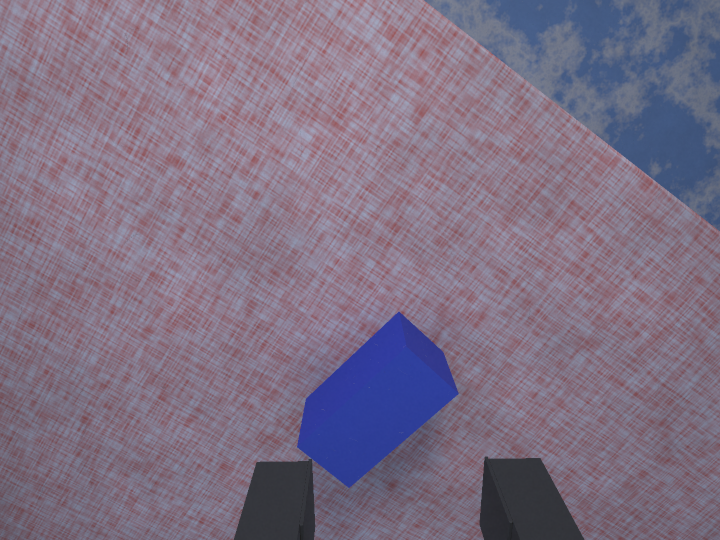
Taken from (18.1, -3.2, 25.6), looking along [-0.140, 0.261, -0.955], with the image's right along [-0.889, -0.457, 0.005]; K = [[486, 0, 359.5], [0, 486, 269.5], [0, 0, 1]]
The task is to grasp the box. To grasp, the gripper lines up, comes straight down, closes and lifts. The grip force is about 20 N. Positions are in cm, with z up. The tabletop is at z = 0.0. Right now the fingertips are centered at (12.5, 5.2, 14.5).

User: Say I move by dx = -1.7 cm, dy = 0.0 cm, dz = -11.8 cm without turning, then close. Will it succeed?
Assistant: No.

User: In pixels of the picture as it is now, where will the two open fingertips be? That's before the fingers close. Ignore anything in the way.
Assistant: (363, 337) and (454, 336)

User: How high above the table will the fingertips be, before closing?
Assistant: 2.7 cm
